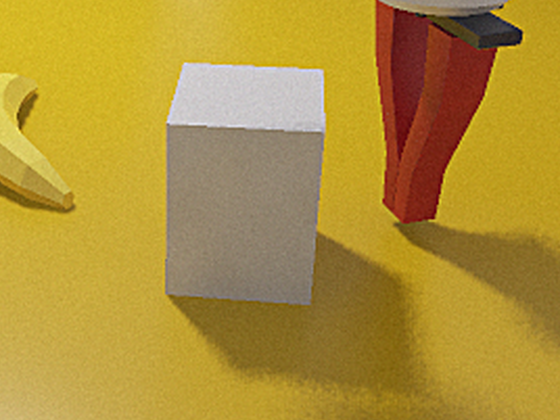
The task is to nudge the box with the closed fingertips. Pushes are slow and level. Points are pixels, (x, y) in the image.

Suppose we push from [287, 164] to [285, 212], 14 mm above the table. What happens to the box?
It slides, and turns clockwise by about 40° (seen from above).

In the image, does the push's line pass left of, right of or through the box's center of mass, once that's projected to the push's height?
Right of it

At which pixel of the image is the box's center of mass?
[245, 180]
